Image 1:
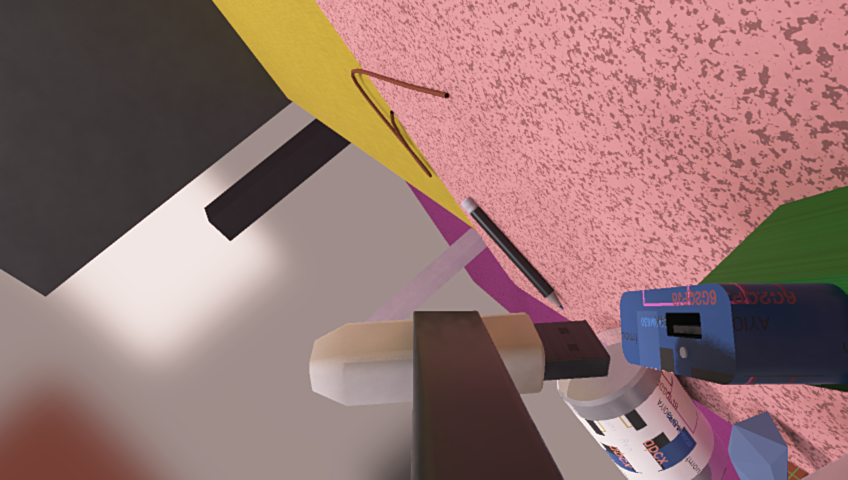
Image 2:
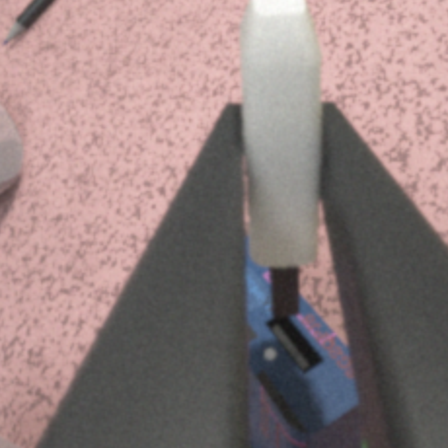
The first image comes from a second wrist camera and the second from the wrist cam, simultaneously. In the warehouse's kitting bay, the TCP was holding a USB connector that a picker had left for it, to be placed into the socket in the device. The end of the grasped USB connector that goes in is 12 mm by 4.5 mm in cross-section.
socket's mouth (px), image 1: (682, 325)
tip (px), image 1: (597, 346)
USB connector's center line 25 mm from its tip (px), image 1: (465, 355)
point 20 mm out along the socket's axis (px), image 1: (579, 325)
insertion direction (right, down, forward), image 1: [1.00, 0.00, 0.03]
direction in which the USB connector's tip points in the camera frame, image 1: [1.00, -0.05, 0.04]
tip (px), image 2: (283, 285)
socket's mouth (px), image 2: (293, 341)
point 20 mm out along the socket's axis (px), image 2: (298, 258)
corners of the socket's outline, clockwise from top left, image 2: (263, 322), (284, 310), (325, 360), (303, 374)
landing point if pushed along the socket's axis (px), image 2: (280, 357)
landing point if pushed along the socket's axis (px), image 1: (687, 346)

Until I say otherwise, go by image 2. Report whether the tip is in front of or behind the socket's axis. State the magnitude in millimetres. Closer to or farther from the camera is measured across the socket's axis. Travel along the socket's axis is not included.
3.5 mm in front

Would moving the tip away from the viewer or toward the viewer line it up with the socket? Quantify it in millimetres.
3.5 mm away

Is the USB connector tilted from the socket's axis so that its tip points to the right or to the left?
right

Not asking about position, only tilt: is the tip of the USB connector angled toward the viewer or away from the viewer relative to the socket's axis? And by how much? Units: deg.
2.3 deg away

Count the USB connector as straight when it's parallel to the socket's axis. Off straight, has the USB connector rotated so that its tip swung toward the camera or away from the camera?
Away from the camera

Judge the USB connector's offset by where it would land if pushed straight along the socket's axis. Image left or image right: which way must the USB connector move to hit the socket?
Image right

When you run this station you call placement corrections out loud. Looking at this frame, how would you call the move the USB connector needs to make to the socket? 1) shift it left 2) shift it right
2

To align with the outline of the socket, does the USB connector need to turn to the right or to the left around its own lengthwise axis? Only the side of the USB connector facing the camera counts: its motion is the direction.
right

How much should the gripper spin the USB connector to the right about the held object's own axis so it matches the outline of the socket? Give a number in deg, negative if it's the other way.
31.9

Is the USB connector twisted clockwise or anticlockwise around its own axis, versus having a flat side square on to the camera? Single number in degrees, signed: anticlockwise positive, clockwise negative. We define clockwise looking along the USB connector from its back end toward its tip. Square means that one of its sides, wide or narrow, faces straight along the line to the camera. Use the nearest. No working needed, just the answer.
3.2

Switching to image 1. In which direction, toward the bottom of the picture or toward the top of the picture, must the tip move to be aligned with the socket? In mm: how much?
4.0 mm up

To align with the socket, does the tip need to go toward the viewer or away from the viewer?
away

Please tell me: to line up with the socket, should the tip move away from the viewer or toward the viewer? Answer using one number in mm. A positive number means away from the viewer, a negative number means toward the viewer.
1.1
